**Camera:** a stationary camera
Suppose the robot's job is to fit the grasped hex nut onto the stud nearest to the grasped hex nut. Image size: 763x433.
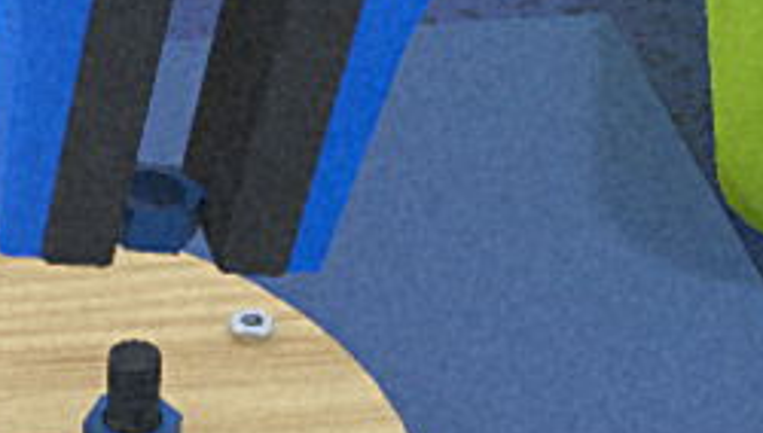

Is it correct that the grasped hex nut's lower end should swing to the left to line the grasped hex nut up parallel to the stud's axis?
No
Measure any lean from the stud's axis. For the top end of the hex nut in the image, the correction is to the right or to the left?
left
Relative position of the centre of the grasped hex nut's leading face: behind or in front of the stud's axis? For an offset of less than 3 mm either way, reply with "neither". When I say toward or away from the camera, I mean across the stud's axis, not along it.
neither
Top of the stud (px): [134, 353]
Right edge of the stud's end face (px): [161, 354]
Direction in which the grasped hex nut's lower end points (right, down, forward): [-0.13, 0.76, 0.64]
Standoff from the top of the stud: 15.9 mm
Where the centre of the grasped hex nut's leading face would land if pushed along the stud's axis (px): [140, 353]
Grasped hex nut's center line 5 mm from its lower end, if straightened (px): [146, 188]
